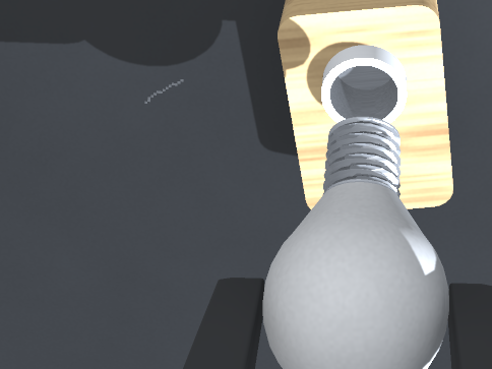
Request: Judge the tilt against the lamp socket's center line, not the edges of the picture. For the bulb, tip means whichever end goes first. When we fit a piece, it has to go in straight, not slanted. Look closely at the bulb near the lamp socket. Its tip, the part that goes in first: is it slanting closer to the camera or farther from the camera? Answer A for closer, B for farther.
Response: A

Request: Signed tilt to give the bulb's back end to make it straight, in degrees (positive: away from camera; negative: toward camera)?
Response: -21°

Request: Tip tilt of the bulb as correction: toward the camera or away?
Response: As correction, the tip should be tilted 21° away from the camera.

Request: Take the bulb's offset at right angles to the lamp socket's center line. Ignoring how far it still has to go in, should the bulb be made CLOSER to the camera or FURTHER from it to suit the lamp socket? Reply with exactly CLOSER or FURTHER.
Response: FURTHER

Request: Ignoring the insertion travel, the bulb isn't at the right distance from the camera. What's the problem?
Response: It's too close to the camera.
